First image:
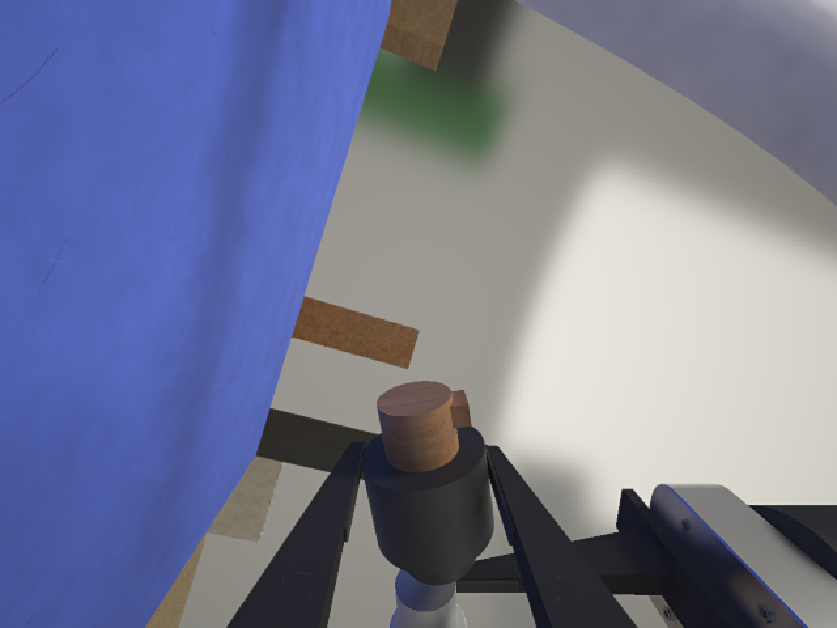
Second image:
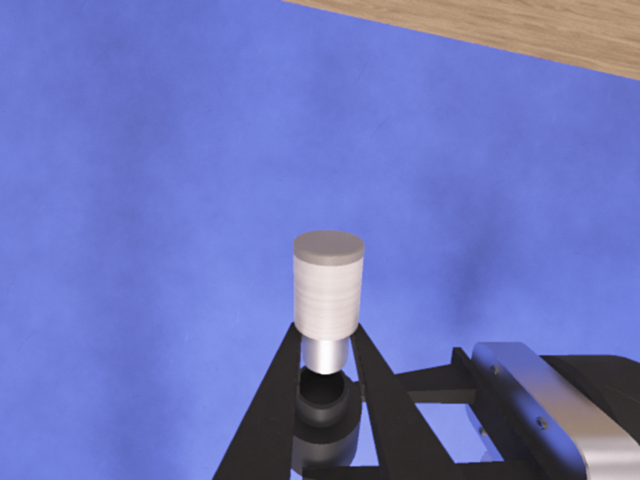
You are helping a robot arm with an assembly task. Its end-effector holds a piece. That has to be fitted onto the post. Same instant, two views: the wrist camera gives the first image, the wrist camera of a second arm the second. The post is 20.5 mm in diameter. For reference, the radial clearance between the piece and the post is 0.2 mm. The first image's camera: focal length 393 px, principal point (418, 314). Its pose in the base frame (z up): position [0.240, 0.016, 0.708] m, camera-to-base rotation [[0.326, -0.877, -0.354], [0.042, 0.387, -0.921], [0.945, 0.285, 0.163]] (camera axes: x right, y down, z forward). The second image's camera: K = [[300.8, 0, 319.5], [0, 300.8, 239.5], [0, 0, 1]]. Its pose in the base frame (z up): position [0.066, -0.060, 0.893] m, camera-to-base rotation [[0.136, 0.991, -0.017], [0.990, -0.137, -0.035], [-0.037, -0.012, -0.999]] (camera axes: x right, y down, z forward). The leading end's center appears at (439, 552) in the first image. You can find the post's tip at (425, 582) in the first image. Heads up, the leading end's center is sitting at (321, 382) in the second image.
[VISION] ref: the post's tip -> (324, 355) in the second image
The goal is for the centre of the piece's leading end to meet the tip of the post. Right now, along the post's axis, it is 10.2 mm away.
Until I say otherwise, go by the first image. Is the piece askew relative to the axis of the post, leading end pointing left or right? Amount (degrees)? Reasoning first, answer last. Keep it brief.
Leading end at (439, 552)
50 mm back along its center line: (417, 417)
If it were straight, that would be at (433, 415)
The difference has a component of 16.4 px left
At about 3.3 px/mm, that's 16.4 / 3.3 = 5.0 mm
Its back end leans asin(5.0 / 50) = 6° that way, so its leading end points right
Answer: 6° right
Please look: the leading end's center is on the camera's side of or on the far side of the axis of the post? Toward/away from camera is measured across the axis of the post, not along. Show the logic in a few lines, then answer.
The first image: leading end at (439, 552), post at (425, 582)
The second image: leading end at (321, 382), post at (324, 355)
Let g be the gap along the axis, d the offset away from the first image's camera, and s the offset to the right in the first image
s ≈ 5.3 mm
In the first image it looks 8.0 mm out along the axis: 0.67 g + 0.74 d - 0.02 s = 8.0
In the second image it looks -1.3 mm across the axis (right is positive): -1.0 d + 0.08 s = -1.3
Solving: g = 10.2 mm, d = 1.7 mm
Answer: far side
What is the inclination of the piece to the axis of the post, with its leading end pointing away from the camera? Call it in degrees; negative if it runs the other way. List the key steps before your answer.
If it were straight, the piece would be seen about 45° from end-on
It's seen about 45° from end-on
Its back end leans 45 - 45 = 0°
Answer: 0
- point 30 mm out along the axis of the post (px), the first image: (421, 505)
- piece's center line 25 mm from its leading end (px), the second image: (319, 418)
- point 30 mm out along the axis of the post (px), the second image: (323, 405)
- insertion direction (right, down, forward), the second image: [0.02, -0.94, -0.35]
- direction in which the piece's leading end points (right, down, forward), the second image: [0.02, -0.90, -0.44]
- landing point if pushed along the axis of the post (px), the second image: (321, 364)
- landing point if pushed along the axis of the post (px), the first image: (440, 576)
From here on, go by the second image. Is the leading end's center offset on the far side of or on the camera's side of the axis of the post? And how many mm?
5.4 mm to the camera's side
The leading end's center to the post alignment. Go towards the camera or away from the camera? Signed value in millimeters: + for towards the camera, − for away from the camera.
-5.4
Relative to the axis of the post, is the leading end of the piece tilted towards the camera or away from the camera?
towards
